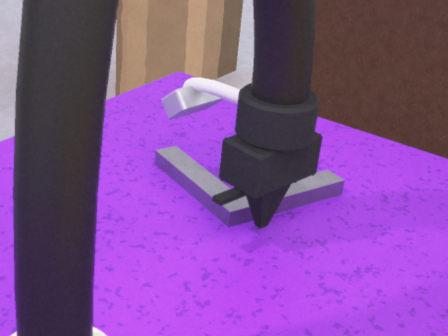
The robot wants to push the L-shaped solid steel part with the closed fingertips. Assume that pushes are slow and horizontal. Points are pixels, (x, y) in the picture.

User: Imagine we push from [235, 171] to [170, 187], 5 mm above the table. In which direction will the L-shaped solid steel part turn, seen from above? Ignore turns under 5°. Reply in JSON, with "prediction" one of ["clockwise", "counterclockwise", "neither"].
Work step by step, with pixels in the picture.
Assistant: In the picture, it goes mostly left.
The center of mass is at [241, 188].
The push's line passes above the center of mass.
Pushing left, above the center of mass, turns it counterclockwise.
Answer: {"prediction": "counterclockwise"}
